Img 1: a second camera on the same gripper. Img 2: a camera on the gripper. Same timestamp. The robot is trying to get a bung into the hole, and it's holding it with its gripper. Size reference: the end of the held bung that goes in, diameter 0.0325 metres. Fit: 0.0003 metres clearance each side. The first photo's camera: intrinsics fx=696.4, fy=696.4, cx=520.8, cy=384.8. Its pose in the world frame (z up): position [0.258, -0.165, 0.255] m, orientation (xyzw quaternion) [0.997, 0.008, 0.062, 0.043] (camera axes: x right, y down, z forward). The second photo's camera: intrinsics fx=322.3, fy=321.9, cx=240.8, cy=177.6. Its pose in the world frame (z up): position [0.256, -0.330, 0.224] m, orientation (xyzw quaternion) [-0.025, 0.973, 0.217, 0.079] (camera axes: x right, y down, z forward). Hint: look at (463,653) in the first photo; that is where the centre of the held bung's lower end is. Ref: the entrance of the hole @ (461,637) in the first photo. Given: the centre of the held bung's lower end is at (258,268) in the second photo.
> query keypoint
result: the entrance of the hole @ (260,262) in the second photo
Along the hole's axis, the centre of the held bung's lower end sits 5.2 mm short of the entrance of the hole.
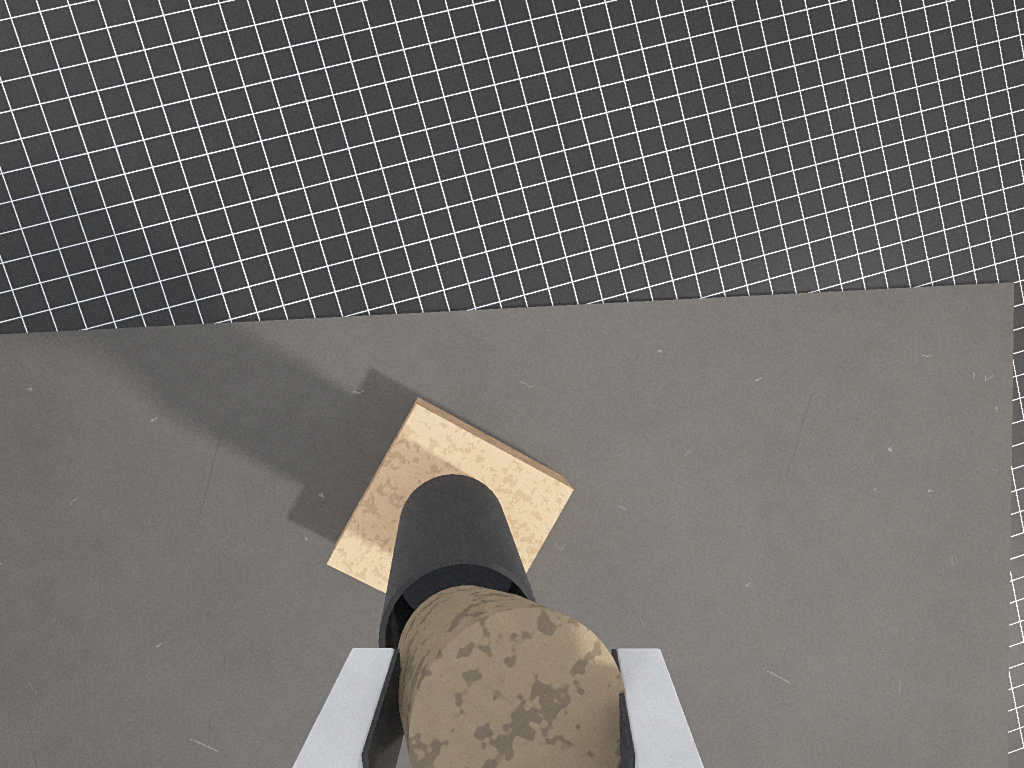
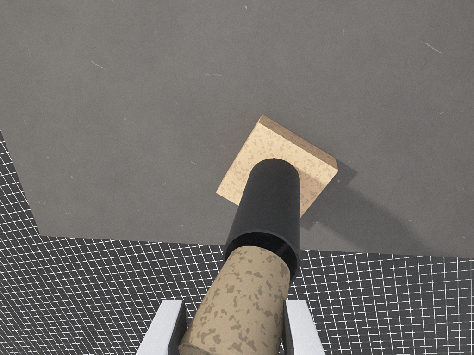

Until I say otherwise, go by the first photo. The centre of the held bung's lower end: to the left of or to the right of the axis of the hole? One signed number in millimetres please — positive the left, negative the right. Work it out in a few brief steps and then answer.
Leading end at (463,653), hole at (461,637)
Gap along the axis ≈ 5.2 mm
Pushed straight in, it lands at (462,642)
Its miss has a component of 0.2 px to the right
Scale that way ≈ 4.61 px/mm
Offset = 0.2 / 4.61 = 0.0 mm
Final answer: 0.0
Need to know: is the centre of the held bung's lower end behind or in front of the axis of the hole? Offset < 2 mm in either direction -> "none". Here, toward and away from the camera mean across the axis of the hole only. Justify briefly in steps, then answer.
The first photo: leading end at (463,653), hole at (461,637)
The second photo: leading end at (258,268), hole at (260,262)
Let g be the gap along the axis, d the offset away from the first photo's camera, and s the offset to the right in the first photo
s ≈ 0.0 mm
In the first photo it looks 3.1 mm out along the axis: 0.42 g + 0.91 d = 3.1
In the second photo it looks 2.6 mm out along the axis: 0.64 g - 0.75 d + 0.15 s = 2.6
Solving: g = 5.2 mm, d = 1.0 mm
Final answer: none
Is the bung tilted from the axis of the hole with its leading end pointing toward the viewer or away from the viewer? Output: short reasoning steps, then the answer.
Leading end at (463,653)
30 mm back along its center line: (499,696)
If it were straight, that would be at (470,736)
The difference has a component of 31.9 px toward the viewer
At about 5.61 px/mm, that's 31.9 / 5.61 = 5.7 mm
Its tail end leans asin(5.7 / 30) = 11° that way, so its leading end points away from the viewer
Final answer: away
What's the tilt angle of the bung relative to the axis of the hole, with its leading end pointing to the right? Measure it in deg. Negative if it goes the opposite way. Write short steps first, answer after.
Leading end at (463,653)
30 mm back along its center line: (499,696)
If it were straight, that would be at (470,736)
The difference has a component of 32.1 px to the right
At about 5.94 px/mm, that's 32.1 / 5.94 = 5.4 mm
Its tail end leans asin(5.4 / 30) = 10° that way, so its leading end points to the left
Final answer: -10
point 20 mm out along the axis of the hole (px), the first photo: (466,684)
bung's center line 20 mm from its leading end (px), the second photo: (244,308)
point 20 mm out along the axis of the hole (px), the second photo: (254,294)
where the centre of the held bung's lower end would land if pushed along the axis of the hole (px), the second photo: (260,260)
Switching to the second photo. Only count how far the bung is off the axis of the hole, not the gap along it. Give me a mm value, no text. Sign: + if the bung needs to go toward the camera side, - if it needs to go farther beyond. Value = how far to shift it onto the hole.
-0.9
